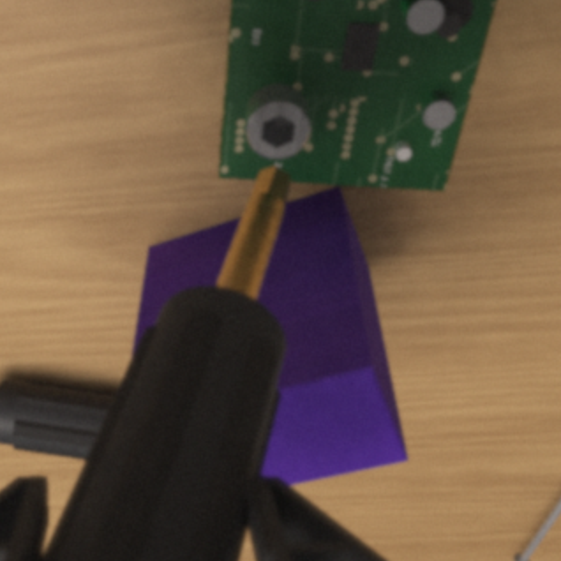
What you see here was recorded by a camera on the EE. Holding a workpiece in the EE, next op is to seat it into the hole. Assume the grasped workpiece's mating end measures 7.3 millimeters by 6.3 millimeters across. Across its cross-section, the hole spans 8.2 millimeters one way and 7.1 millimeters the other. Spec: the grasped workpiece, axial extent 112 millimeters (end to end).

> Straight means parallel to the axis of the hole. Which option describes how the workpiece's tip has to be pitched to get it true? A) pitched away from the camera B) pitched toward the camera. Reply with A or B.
A
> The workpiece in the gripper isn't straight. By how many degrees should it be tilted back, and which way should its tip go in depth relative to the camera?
2°, tip away from the camera
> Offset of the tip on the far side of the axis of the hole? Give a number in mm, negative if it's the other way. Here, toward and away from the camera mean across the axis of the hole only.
0
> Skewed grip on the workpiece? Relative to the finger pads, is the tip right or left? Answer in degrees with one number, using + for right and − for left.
17
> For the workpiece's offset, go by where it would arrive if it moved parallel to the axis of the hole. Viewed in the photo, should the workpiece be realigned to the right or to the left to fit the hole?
Right
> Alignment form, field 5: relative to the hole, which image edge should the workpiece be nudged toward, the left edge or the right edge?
Right edge
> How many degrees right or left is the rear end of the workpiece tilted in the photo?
13° left.
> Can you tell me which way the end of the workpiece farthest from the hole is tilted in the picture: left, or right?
Left
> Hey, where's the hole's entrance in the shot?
[278, 131]
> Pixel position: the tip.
[275, 179]
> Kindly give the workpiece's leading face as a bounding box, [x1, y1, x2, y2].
[261, 167, 289, 192]
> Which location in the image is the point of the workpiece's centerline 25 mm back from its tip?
[249, 254]
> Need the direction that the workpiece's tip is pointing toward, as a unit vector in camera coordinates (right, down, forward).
[0.30, -0.63, 0.72]
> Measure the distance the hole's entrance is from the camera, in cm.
18.8 cm
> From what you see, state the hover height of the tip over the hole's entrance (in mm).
20
